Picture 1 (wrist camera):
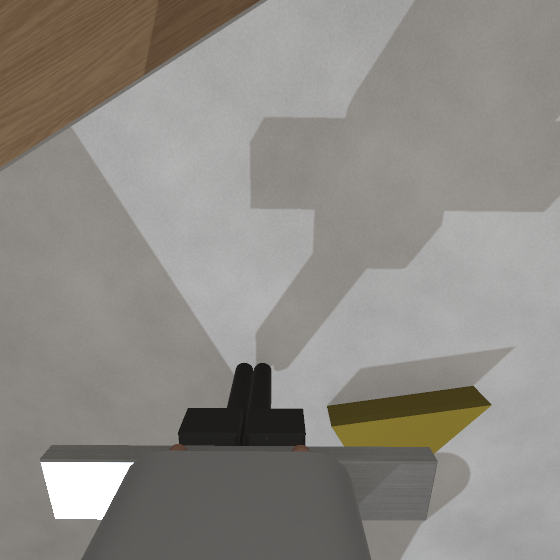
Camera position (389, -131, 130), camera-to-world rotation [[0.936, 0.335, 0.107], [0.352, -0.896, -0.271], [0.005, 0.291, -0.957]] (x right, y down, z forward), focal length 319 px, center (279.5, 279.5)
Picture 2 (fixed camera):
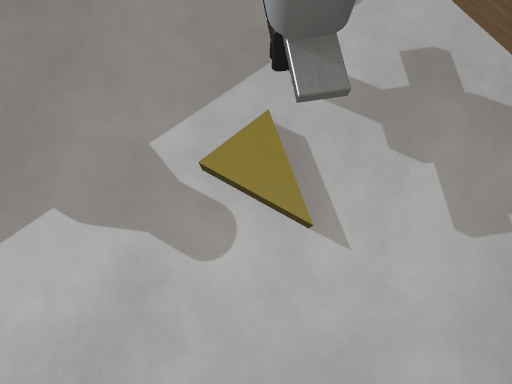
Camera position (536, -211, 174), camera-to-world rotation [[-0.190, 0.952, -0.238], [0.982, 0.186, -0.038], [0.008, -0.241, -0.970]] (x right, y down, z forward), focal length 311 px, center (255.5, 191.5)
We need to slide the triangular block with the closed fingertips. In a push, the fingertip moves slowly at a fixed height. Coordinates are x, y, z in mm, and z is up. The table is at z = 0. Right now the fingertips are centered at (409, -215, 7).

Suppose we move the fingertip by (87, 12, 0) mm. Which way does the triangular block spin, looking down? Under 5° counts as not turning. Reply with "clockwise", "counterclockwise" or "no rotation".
clockwise

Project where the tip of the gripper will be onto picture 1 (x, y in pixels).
(438, 416)

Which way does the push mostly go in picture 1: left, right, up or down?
right

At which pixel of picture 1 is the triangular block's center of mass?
(394, 434)

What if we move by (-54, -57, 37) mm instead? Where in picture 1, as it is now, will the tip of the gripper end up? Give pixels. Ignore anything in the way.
(56, 521)

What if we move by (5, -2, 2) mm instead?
(263, 390)

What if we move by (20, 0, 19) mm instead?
(297, 425)

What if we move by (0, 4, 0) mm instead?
(257, 374)
